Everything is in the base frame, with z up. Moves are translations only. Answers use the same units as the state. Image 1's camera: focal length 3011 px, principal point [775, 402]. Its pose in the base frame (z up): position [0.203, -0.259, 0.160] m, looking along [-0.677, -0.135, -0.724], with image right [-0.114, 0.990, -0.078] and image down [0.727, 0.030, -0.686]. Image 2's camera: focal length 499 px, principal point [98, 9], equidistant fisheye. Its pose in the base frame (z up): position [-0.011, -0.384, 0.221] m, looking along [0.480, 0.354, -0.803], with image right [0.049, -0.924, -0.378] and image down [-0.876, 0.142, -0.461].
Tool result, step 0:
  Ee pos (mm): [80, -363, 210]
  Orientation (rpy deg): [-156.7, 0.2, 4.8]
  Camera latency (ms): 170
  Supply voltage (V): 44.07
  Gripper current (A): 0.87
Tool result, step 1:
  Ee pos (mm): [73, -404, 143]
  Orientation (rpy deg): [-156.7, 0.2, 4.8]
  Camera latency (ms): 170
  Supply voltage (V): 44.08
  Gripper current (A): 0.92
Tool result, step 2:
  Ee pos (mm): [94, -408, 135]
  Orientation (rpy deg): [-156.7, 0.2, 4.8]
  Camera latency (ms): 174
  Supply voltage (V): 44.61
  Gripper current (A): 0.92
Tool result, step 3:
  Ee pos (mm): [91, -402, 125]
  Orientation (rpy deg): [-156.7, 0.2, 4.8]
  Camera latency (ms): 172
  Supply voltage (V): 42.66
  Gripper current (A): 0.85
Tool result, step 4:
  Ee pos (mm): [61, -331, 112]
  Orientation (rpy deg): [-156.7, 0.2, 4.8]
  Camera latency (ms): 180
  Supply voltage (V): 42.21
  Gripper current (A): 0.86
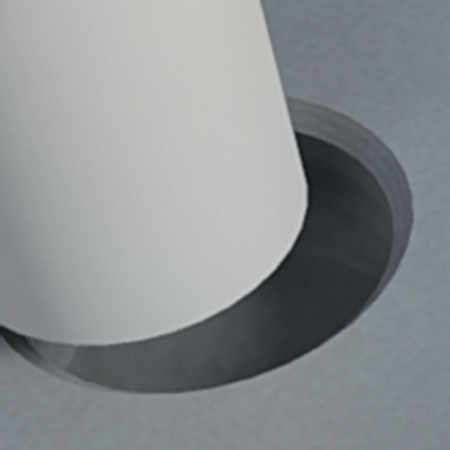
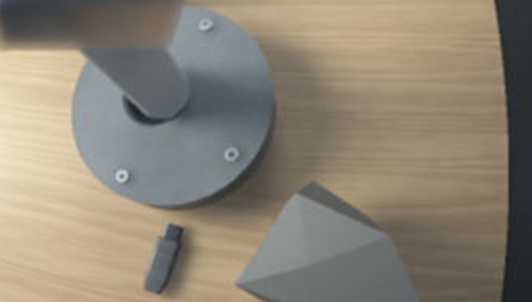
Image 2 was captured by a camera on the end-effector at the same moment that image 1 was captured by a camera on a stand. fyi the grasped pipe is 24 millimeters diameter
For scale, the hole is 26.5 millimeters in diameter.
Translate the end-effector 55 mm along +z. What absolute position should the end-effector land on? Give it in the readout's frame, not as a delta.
[61, -331, 167]
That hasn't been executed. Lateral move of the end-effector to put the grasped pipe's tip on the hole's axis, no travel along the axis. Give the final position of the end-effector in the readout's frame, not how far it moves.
[61, -327, 112]
